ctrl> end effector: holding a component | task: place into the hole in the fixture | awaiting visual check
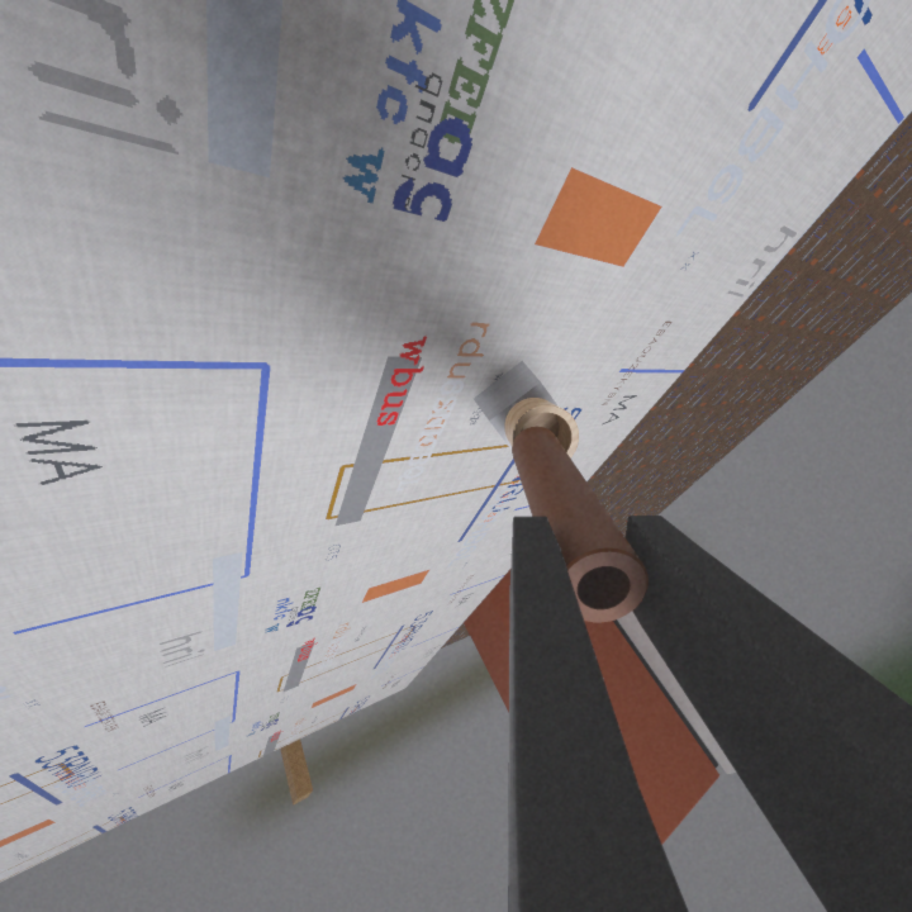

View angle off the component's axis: 22°
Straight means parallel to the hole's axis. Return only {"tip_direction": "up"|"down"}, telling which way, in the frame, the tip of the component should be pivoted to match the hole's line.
{"tip_direction": "down"}
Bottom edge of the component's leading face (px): (533, 470)
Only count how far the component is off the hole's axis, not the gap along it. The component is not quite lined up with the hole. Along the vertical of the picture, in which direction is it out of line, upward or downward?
Downward
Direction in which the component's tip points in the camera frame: [0.01, -0.35, 0.94]
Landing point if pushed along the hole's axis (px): (534, 447)
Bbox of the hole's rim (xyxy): [519, 412, 571, 463]
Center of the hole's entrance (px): (545, 438)
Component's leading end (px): (535, 449)
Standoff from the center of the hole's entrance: 3 mm
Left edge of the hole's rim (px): (519, 438)
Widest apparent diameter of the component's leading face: 48 px
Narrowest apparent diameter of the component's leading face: 43 px
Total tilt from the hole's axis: 7°
